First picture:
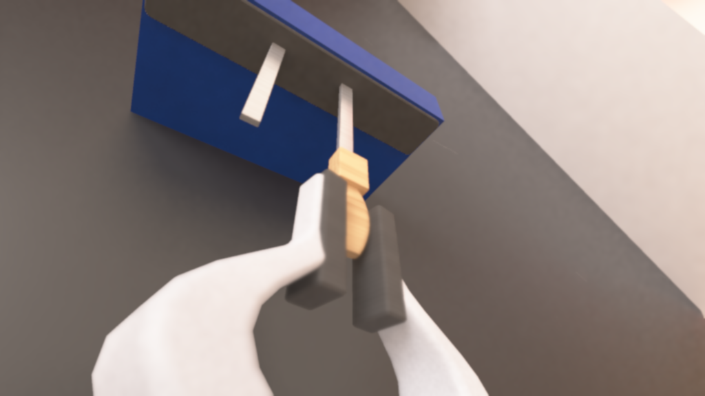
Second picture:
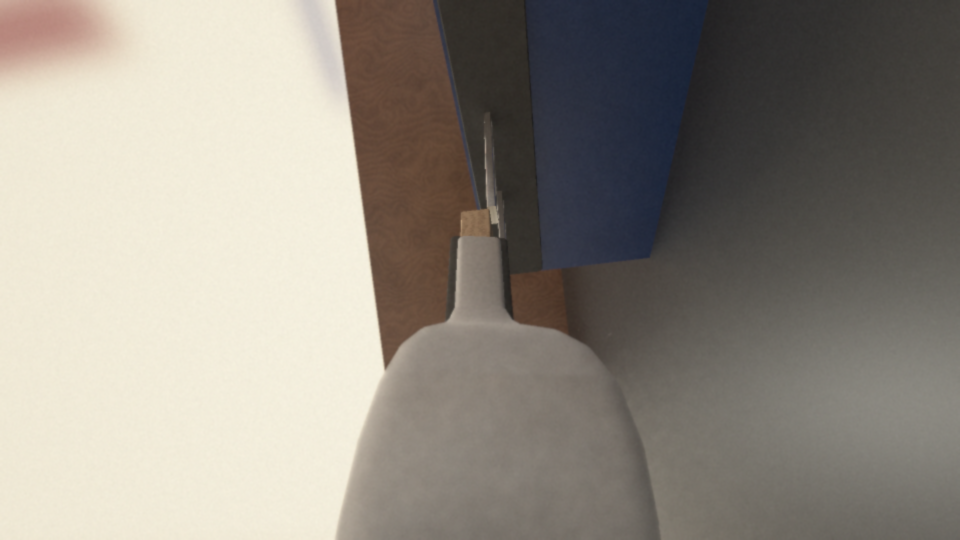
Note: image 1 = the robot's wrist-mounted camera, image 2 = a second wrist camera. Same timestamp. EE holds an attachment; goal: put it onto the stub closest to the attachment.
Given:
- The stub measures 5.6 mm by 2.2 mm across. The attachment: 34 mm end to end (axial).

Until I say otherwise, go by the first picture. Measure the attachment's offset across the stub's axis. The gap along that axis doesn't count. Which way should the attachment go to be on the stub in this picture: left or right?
left
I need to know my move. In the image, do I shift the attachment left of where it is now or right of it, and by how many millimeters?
Left of it, 1.1 mm
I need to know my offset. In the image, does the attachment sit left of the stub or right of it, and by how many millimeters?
Right of it, 1.1 mm
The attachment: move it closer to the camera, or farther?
Farther
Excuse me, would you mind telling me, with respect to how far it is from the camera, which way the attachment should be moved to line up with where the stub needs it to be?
Farther from the camera
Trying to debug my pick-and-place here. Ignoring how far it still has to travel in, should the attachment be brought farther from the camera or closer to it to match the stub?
Farther
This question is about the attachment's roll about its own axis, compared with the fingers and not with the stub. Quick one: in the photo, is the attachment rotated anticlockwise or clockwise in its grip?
It's rotated anticlockwise in its grip.
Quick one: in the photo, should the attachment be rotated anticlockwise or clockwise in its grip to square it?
It should be rotated clockwise in its grip.
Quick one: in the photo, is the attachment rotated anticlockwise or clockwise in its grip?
It's rotated anticlockwise in its grip.
